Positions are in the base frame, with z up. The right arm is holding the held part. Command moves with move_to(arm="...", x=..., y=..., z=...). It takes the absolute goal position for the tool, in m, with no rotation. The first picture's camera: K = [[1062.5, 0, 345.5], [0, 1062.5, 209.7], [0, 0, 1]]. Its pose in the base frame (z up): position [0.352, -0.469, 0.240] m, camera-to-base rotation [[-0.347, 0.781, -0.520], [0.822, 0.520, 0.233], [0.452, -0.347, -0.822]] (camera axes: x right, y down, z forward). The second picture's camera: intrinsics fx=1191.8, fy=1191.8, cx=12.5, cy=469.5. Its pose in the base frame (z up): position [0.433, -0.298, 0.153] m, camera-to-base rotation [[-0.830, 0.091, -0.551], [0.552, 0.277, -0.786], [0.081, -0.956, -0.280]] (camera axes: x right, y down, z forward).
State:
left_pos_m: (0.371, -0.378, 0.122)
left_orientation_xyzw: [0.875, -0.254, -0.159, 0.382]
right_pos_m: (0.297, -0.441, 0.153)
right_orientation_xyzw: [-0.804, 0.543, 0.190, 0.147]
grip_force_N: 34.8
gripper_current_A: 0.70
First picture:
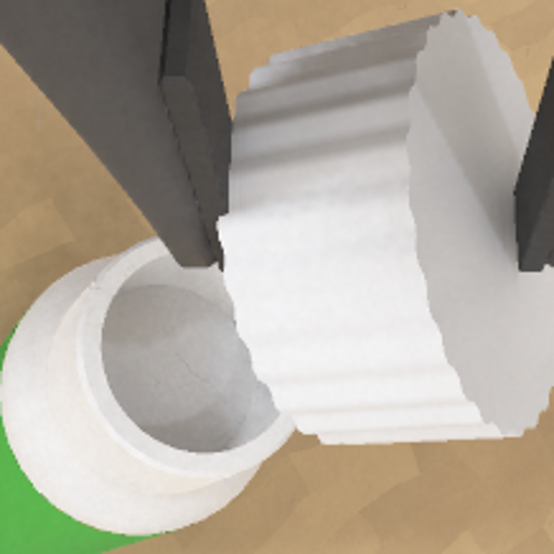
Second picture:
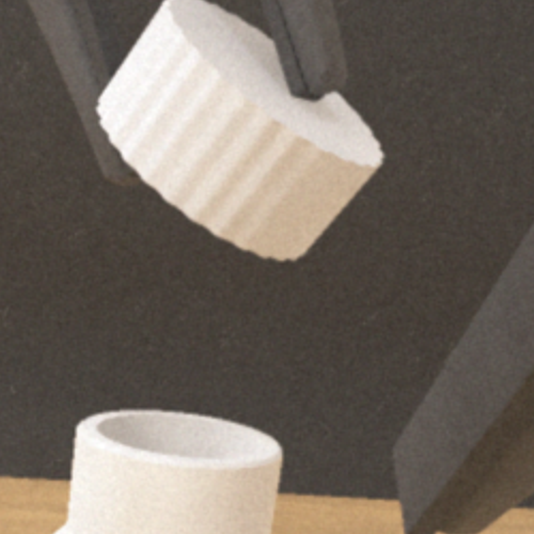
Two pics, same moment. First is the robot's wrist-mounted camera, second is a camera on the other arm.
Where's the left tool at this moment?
(0.371, -0.378, 0.122)
